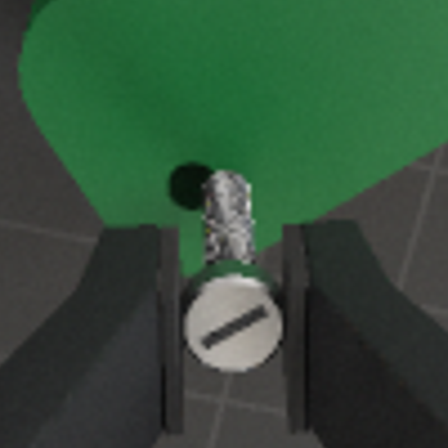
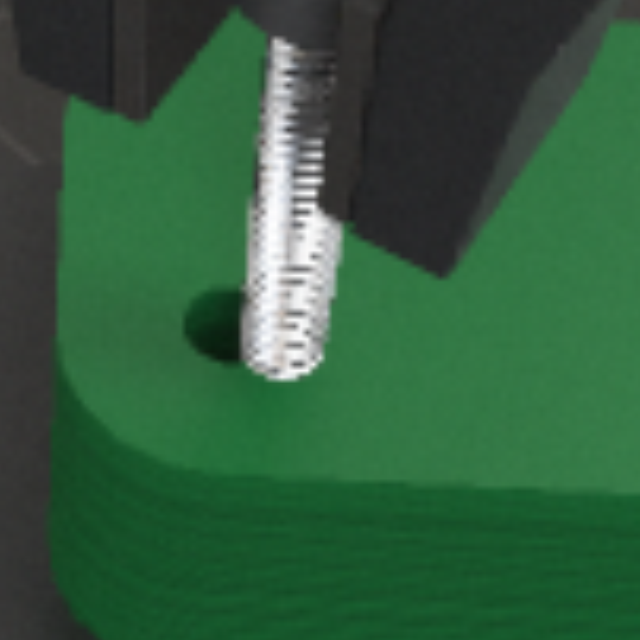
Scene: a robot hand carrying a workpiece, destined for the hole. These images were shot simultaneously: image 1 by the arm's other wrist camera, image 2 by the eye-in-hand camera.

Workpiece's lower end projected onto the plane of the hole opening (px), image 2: [279, 356]
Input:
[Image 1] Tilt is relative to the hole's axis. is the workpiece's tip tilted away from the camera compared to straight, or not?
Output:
no
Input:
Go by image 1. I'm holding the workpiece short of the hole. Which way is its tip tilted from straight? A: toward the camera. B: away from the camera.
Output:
A
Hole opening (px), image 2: [229, 325]
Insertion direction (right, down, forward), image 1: [-0.05, -0.40, 0.92]
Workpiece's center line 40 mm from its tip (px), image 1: [233, 327]
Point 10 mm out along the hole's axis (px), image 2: [243, 233]
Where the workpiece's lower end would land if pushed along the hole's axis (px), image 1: [225, 187]
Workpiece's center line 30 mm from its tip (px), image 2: [317, 37]
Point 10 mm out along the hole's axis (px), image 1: [194, 213]
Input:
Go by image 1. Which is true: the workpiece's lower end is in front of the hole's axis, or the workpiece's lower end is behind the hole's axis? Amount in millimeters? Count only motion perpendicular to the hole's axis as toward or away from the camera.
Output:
Behind, 0.8 mm
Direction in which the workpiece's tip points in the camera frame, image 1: [-0.02, -0.43, 0.90]
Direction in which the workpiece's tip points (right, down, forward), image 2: [0.00, 0.40, 0.91]
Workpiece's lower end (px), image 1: [226, 190]
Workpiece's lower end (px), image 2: [281, 346]
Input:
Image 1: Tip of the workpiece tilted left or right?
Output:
Right
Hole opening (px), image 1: [192, 186]
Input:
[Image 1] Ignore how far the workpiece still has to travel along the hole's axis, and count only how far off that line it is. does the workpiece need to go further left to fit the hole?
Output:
yes
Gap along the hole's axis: 1.1 mm
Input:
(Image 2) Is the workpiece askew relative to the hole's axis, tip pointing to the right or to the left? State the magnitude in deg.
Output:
Right, 2 degrees
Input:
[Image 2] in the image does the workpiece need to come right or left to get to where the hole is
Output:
left
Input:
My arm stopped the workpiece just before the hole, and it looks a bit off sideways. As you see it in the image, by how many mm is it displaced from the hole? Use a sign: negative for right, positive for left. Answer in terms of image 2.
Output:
-3.8 mm
